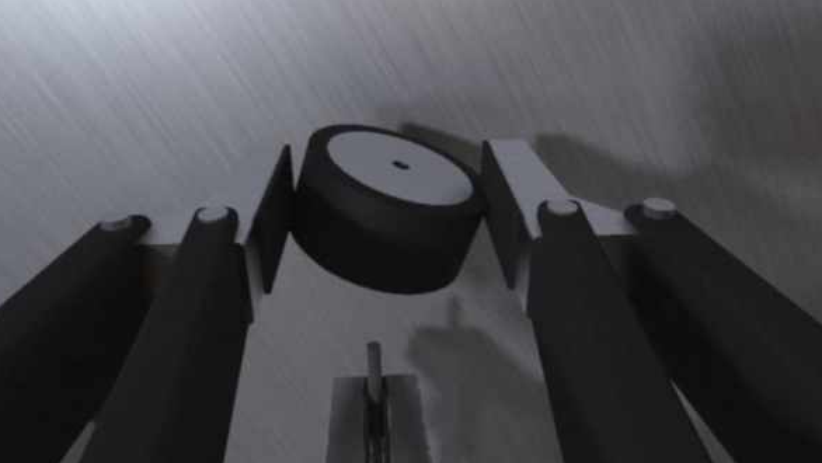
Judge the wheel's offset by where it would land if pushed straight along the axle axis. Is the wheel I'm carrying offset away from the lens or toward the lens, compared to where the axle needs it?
It's offset away from the lens.
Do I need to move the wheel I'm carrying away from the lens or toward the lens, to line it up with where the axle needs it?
I need to move it toward the lens.
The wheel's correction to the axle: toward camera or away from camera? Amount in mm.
Toward camera, 2.7 mm.
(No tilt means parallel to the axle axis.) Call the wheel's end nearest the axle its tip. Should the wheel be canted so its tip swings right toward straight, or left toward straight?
Right
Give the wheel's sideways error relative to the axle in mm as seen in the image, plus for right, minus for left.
+1.2 mm
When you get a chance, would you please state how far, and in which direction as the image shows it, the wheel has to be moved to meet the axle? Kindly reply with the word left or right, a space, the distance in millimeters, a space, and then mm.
left 1.2 mm
